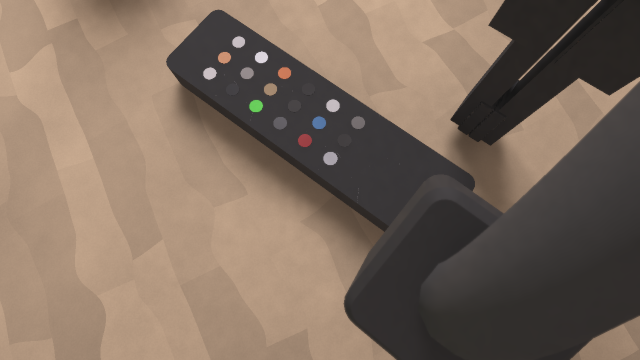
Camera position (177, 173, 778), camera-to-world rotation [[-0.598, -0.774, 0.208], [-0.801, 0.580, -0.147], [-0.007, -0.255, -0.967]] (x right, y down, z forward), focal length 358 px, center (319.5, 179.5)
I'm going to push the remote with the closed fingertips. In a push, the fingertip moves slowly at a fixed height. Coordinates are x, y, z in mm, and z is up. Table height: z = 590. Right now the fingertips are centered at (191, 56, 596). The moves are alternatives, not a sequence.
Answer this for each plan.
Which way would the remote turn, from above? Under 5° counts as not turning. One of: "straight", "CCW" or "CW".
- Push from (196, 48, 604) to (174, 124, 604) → CW
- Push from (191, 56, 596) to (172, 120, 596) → CW
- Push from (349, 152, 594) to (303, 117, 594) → CW
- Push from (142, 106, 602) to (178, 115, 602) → straight
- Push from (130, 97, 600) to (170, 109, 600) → straight
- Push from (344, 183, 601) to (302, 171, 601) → straight
